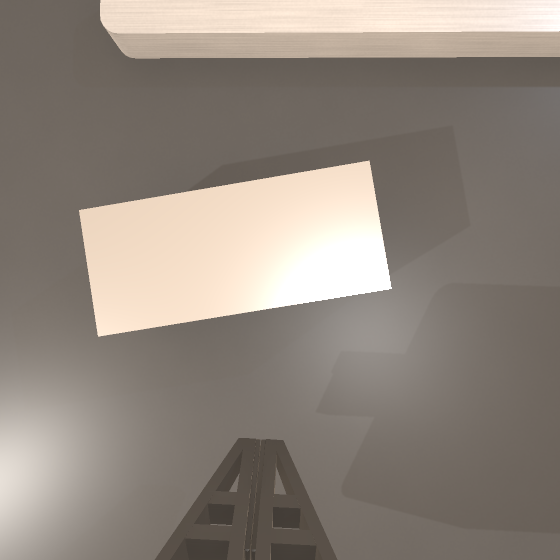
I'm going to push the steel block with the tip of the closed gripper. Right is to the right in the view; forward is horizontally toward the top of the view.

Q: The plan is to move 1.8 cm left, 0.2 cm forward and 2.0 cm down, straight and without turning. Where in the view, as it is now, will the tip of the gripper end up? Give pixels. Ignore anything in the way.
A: (204, 414)

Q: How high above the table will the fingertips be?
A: 1.0 cm

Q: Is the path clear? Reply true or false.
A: true
